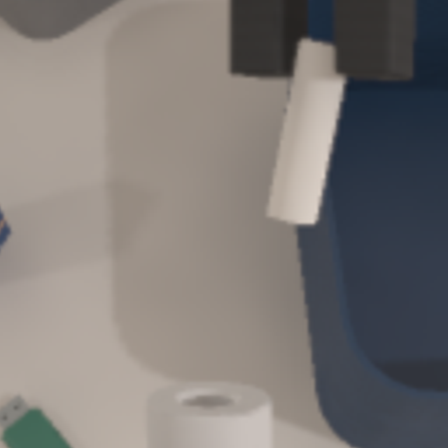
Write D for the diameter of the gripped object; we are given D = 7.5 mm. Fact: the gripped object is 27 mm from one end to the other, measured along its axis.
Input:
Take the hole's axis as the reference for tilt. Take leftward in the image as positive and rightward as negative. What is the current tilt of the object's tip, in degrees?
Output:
9.8°
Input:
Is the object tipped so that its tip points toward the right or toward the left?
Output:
Its tip points toward the left.
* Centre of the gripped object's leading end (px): (291, 218)
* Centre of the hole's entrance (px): (208, 397)
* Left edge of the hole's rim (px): (181, 397)
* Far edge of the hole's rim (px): (209, 390)
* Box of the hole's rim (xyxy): [181, 390, 235, 405]
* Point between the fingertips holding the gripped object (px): (319, 75)
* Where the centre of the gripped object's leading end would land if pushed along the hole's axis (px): (287, 387)
